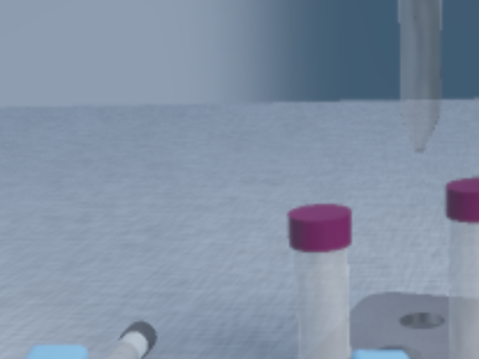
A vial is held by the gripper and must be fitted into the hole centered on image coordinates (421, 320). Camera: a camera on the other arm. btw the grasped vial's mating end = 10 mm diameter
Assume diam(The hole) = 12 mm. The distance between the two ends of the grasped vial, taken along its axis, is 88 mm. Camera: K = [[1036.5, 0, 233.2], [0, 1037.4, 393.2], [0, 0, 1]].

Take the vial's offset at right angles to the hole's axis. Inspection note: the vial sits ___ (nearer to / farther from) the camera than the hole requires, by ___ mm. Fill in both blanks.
Farther from, 9.8 mm
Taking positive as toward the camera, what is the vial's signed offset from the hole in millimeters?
-9.8 mm
